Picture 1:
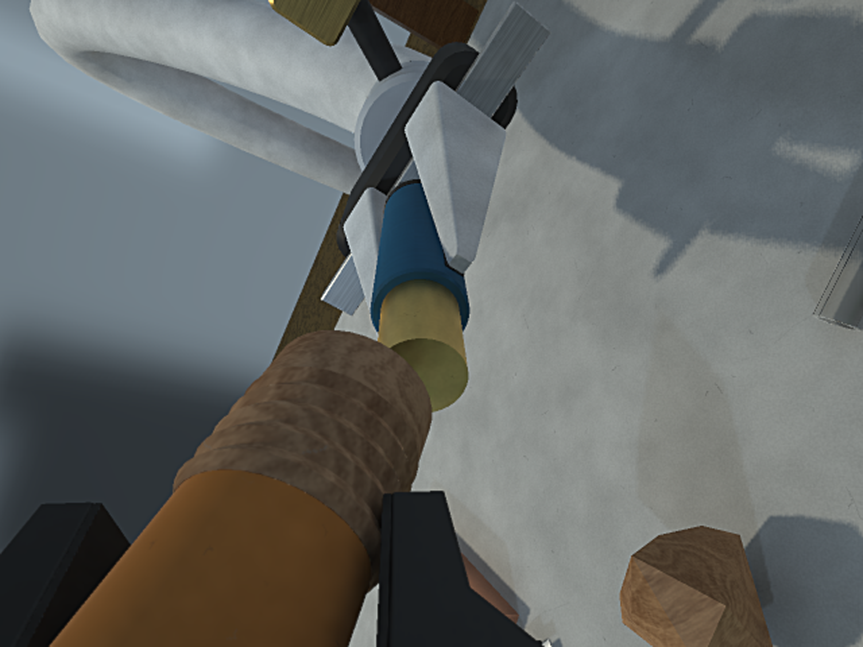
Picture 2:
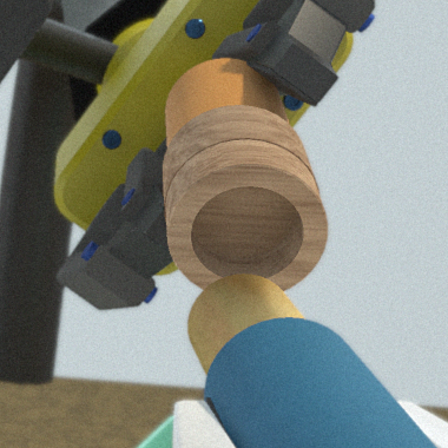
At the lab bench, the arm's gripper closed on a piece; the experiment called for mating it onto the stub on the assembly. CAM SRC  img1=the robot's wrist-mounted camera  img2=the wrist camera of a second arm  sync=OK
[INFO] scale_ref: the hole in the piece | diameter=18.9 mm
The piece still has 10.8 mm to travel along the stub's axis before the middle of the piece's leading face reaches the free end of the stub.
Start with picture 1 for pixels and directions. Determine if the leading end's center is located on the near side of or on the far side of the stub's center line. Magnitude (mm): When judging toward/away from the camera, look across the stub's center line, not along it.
Near side, 3.0 mm
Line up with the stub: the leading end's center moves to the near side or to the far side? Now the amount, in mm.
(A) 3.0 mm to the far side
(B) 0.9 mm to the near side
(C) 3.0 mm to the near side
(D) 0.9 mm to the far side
A
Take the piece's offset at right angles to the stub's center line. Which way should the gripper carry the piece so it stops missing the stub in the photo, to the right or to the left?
It should carry it to the right.
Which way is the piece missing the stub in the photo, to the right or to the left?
It's missing it to the left.
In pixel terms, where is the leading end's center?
[351, 400]
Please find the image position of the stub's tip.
[421, 377]
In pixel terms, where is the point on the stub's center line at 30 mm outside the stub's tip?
[423, 515]
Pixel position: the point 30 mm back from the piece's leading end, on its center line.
[257, 568]
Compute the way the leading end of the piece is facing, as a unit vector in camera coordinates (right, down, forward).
[0.22, -0.51, 0.83]
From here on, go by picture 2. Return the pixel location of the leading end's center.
[246, 235]
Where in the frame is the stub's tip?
[240, 323]
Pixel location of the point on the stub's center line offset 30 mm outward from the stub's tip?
[201, 262]
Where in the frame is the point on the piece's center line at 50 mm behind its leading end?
[224, 120]
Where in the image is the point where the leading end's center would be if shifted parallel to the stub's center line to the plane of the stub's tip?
[264, 256]
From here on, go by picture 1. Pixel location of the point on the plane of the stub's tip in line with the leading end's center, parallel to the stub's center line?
[357, 360]
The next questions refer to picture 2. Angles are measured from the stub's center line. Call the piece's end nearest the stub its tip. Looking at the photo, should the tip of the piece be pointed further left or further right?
It should be pointed further right.
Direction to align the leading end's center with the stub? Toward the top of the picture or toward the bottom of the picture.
Down
